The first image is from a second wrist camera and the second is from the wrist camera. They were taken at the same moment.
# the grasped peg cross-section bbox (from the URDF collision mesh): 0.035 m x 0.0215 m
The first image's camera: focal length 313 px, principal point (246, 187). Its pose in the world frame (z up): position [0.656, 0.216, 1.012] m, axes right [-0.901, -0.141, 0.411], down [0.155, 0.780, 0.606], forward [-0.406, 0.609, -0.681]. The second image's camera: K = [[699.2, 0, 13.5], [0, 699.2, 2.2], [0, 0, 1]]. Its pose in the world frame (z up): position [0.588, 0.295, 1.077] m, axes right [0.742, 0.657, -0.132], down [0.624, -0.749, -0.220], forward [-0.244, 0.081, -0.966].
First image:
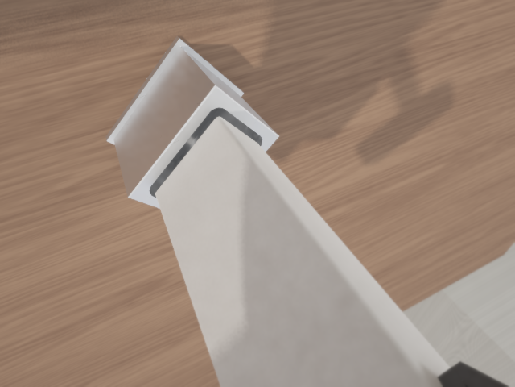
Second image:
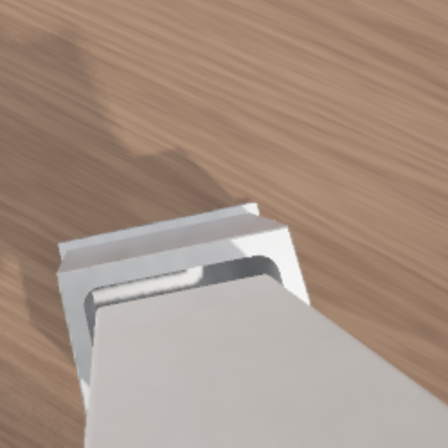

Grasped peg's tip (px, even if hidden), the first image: (207, 167)
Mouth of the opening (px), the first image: (207, 165)
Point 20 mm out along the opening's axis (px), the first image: (228, 201)
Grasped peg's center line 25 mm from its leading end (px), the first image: (234, 214)
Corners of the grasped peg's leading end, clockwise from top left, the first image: (217, 118), (254, 144), (199, 208), (157, 191)
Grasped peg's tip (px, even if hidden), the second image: (196, 348)
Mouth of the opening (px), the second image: (193, 340)
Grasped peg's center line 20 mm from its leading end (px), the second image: (210, 379)
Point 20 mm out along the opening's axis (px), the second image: (207, 369)
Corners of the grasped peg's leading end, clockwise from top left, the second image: (101, 312), (265, 279), (295, 385), (125, 417)
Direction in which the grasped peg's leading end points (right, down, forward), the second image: [0.13, 0.22, 0.97]
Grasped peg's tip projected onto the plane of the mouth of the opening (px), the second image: (194, 345)
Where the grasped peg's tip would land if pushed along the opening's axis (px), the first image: (205, 164)
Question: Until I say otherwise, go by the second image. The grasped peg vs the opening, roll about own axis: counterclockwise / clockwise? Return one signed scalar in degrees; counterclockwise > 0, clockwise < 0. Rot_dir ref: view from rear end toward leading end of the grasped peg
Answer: 0
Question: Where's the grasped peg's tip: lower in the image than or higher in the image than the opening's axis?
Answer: Lower
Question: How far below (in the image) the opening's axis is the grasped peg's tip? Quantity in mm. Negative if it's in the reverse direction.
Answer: 1.0
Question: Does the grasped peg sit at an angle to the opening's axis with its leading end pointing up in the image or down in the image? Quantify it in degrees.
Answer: 0°
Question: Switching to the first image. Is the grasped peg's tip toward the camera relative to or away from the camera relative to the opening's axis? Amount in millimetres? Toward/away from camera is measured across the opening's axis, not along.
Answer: 0.9 mm toward
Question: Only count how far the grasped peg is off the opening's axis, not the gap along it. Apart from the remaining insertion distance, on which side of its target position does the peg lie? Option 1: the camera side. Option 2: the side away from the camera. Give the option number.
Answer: 1
